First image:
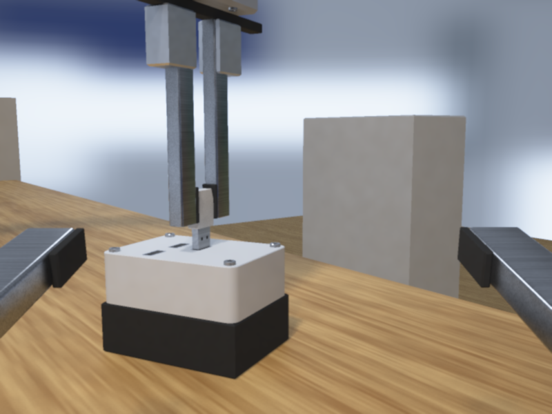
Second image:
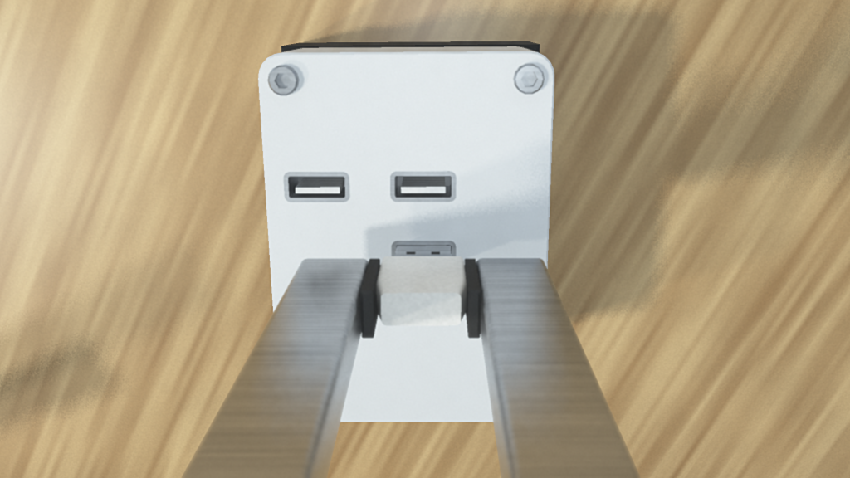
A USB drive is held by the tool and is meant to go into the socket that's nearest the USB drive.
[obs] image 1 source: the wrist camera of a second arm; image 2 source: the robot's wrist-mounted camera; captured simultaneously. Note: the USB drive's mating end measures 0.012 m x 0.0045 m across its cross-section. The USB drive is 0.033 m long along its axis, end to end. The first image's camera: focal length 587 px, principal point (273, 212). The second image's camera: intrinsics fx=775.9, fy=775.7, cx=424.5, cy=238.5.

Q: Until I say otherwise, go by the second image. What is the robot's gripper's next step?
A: It's lined up and straight, so slide it straight in.
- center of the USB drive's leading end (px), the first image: (201, 247)
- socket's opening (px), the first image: (201, 247)
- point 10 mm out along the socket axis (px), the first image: (201, 230)
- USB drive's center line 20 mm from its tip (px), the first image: (200, 212)
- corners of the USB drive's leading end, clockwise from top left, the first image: (192, 249), (203, 245), (210, 246), (198, 249)
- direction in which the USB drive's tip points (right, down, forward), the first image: [0.00, 0.99, 0.14]
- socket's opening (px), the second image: (423, 255)
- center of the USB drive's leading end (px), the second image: (423, 255)
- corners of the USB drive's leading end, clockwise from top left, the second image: (396, 245), (450, 245), (450, 264), (396, 265)
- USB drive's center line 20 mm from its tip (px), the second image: (422, 285)
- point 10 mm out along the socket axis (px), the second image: (422, 269)
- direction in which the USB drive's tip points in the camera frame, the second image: [0.01, -0.27, 0.96]
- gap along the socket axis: 0.2 mm
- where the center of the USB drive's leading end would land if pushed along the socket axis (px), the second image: (423, 255)
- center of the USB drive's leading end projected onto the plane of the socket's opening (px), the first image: (201, 247)
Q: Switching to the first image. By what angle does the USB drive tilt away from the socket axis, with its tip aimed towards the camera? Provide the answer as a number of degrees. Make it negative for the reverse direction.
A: 0
